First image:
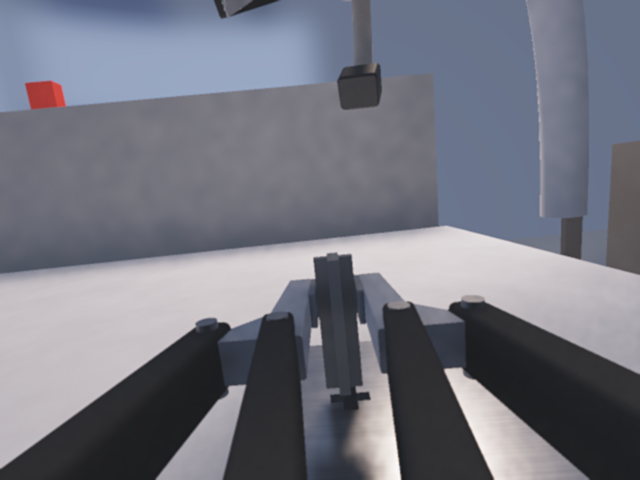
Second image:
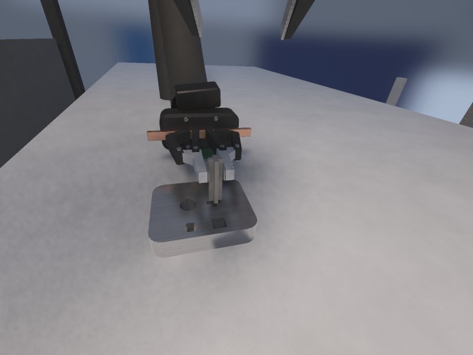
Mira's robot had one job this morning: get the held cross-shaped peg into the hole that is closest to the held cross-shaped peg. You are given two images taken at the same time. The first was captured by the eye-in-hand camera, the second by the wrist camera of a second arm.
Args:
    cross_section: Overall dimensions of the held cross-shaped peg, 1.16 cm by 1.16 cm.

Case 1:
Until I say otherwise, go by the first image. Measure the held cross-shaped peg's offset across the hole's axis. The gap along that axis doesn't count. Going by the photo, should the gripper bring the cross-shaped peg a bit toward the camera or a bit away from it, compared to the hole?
A bit toward the camera, 1.0 mm.
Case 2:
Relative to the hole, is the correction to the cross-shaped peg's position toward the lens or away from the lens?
Toward the lens
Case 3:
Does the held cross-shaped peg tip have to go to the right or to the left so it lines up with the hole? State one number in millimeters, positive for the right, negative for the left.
1.4
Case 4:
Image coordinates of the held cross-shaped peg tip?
(344, 384)
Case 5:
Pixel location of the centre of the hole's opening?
(350, 397)
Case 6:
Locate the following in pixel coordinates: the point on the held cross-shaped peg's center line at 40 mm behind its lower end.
(333, 263)
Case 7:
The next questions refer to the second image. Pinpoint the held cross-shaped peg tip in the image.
(215, 199)
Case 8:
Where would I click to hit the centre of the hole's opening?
(213, 202)
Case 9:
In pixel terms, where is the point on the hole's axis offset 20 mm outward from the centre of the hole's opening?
(213, 184)
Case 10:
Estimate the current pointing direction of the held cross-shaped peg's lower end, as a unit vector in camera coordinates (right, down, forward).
[-0.06, 0.84, 0.54]
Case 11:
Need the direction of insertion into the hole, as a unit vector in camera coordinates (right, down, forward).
[-0.06, 0.84, 0.54]
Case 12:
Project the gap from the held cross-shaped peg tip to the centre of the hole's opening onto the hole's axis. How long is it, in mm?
4.0 mm
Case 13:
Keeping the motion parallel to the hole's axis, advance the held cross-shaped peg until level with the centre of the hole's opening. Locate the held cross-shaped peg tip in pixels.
(215, 202)
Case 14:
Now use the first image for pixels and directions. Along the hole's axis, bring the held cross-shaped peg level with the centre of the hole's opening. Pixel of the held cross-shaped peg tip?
(345, 395)
